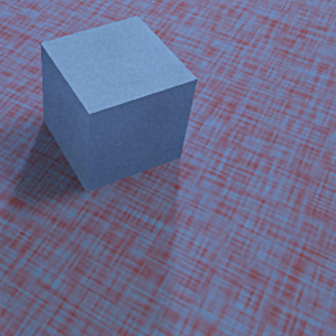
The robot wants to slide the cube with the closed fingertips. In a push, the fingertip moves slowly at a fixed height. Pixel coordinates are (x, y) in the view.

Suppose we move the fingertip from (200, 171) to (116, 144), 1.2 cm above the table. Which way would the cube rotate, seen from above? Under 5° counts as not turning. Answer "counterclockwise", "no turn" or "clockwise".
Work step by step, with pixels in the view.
In the view, it goes mostly left.
The center of mass is at (112, 101). Projected to the push's height, it's at (111, 114).
The push's line passes below the center of mass.
Pushing left, below the center of mass, turns it clockwise.
Answer: clockwise
